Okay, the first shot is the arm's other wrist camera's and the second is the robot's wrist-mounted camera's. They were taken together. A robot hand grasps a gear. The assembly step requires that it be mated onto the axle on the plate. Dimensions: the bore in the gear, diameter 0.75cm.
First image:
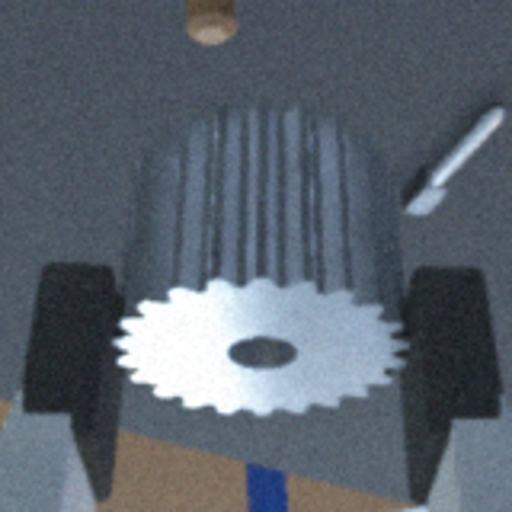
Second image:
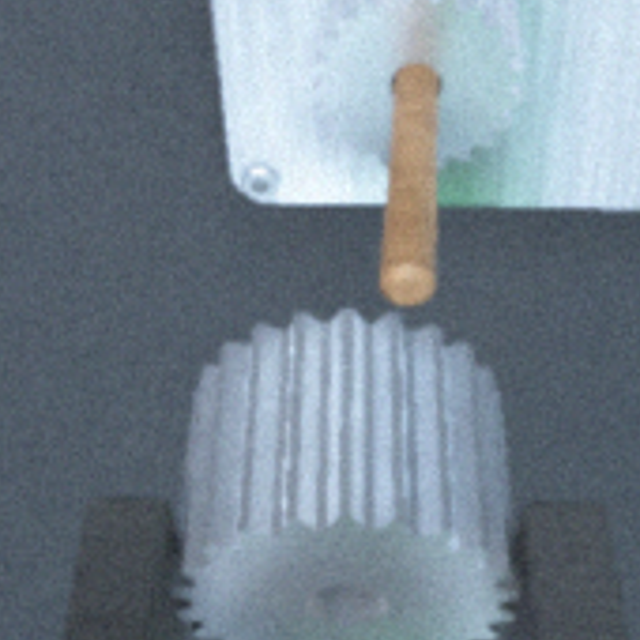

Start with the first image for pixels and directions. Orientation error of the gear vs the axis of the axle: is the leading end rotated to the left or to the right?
right
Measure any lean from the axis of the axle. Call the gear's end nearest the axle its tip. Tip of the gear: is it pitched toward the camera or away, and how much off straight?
Away, 8°
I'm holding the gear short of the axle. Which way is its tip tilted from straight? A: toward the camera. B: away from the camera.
B
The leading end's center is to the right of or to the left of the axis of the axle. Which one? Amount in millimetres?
right, 5.4 mm
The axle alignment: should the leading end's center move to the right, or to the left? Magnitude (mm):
left, 5.4 mm
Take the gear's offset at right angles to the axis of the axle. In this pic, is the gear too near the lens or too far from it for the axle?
Too far
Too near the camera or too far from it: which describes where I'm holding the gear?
Too far from it.
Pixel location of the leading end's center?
(263, 184)
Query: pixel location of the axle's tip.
(211, 35)
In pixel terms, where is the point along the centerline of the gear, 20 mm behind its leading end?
(261, 342)
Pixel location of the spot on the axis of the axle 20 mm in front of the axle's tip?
(216, 175)
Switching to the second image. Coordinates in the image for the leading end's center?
(347, 406)
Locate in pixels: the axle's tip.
(407, 292)
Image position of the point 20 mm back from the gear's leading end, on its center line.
(345, 592)
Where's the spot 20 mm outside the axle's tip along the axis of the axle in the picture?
(401, 423)
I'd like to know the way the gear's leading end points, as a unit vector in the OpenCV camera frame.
[0.01, -0.73, 0.68]
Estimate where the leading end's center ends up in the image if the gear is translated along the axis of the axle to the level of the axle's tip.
(359, 275)
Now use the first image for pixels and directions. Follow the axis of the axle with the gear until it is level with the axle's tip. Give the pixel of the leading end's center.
(254, 44)
